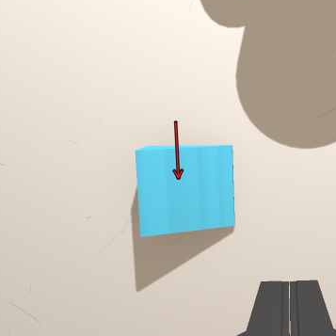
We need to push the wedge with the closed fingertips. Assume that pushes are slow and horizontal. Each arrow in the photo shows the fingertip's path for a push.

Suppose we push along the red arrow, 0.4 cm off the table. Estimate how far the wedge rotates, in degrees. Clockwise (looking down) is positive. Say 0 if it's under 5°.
0
